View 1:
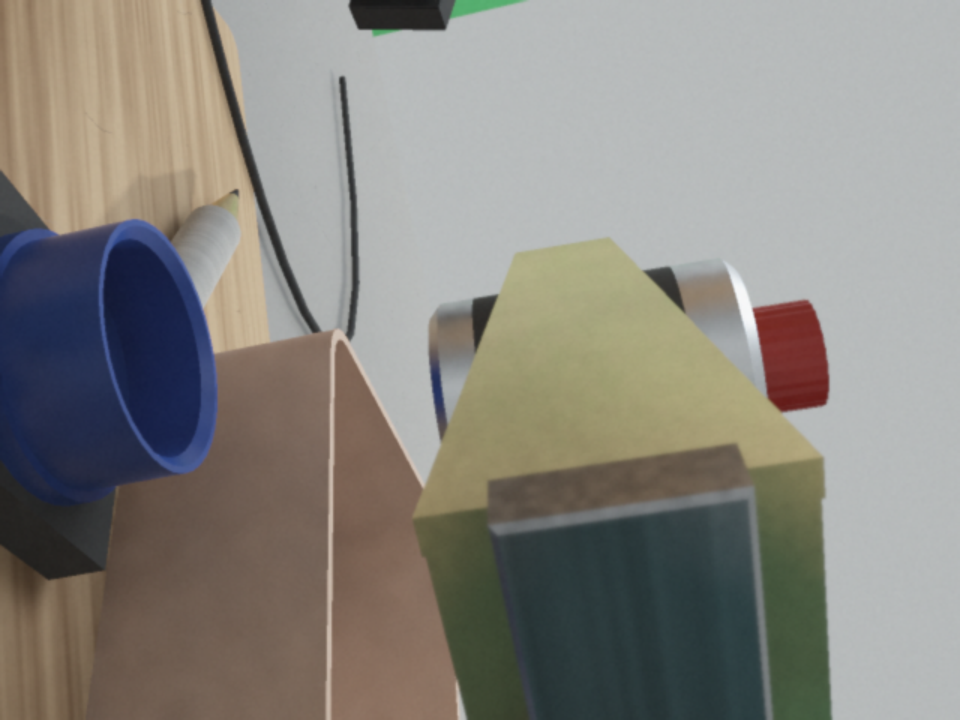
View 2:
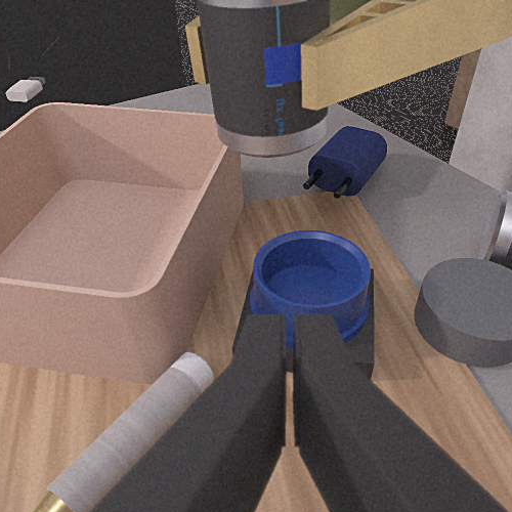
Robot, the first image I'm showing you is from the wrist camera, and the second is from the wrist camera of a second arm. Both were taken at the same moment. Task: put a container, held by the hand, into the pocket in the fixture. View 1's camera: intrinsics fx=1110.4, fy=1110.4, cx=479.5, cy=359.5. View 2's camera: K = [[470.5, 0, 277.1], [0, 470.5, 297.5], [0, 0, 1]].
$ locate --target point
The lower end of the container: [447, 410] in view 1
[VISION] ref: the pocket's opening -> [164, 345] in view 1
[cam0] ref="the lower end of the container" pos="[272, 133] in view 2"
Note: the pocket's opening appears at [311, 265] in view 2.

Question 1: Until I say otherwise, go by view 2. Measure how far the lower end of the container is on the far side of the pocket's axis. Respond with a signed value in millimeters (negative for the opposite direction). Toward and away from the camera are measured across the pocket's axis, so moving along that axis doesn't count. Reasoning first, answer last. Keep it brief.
View 2: leading end at [272, 133], pocket at [311, 265]
View 1: leading end at [447, 410], pocket at [164, 345]
Let g be the gap along the axis, d the offset away from view 2's camera, and s the offset to the right in view 2
s ≈ -16.2 mm
In view 2 it looks 45.3 mm out along the axis: 0.76 g + 0.65 d + 0.04 s = 45.3
In view 1 it looks 45.8 mm out along the axis: 0.92 g - 0.22 d - 0.33 s = 45.8
Solving: g = 47.6 mm, d = 15.1 mm
=> 15.1
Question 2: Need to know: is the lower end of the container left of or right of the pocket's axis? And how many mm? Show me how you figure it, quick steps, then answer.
Leading end at [272, 133], pocket at [311, 265]
Gap along the axis ≈ 47.7 mm
Pushed straight in, it lands at [273, 240]
Its miss has a component of 39.3 px left
Scale that way ≈ 2.43 px/mm
Offset = 39.3 / 2.43 = 16.2 mm
=> 16.2 mm left
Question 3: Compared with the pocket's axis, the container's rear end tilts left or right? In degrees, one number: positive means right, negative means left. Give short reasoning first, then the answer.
Leading end at [272, 133]
30 mm back along its center line: [266, 39]
If it were straight, that would be at [272, 39]
The difference has a component of 6.0 px left
At about 3.26 px/mm, that's 6.0 / 3.26 = 1.8 mm
Its rear end leans asin(1.8 / 30) = 3° that way, so its leading end points right
=> -3
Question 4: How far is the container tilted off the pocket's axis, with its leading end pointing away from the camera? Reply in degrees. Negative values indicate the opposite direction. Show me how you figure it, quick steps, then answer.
If it were straight, the container would be seen about 64° from end-on
It's seen about 65° from end-on
Its rear end leans 65 - 64 = 1° away from the camera, so its leading end points towards the camera
=> -1
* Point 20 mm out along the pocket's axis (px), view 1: [269, 324]
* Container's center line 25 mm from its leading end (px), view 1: [583, 388]
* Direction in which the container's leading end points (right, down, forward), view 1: [-0.98, 0.16, 0.08]
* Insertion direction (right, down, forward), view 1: [-0.97, 0.19, 0.13]
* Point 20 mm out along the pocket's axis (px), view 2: [314, 224]
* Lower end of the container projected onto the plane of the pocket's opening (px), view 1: [200, 456]
